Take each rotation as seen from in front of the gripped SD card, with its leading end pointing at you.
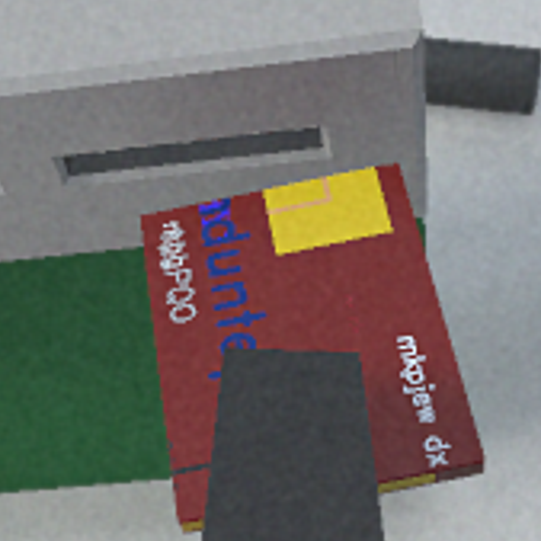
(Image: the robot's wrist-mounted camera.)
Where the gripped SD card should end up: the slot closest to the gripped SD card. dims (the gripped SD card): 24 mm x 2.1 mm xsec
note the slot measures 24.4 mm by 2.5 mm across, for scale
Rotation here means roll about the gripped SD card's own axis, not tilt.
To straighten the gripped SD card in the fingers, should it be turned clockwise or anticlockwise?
Anticlockwise

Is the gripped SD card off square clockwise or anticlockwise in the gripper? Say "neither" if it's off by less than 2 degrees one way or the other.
Clockwise
